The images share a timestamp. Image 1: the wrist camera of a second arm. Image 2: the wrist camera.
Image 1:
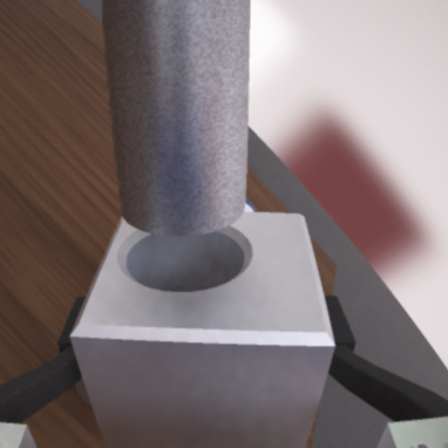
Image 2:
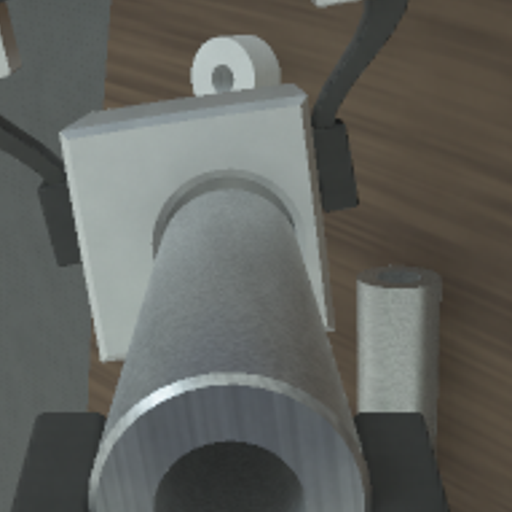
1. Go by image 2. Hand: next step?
It's lined up and straight, so guide it straight in.
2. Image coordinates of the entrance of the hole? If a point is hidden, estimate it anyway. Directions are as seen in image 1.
[184, 250]
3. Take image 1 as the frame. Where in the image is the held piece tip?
[182, 204]
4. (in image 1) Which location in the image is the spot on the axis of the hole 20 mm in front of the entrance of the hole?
[181, 177]
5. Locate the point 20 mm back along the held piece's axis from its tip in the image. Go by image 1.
[179, 123]
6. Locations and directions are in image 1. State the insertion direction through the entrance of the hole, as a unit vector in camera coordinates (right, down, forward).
[0.01, 0.78, 0.63]
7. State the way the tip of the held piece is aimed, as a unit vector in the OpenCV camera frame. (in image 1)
[0.01, 0.78, 0.63]
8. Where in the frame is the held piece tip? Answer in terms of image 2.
[229, 258]
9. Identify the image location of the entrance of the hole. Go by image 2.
[229, 245]
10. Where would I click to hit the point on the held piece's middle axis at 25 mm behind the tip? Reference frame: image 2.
[229, 289]
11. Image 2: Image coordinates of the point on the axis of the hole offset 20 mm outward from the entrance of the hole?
[229, 266]
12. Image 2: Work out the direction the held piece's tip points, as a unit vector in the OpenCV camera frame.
[0.00, -0.38, 0.92]
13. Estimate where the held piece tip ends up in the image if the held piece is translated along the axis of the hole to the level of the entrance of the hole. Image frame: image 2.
[229, 245]
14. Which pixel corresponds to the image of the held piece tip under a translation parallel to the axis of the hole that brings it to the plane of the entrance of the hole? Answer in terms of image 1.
[184, 250]
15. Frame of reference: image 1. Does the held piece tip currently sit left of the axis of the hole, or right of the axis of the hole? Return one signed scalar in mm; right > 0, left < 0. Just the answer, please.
0.0
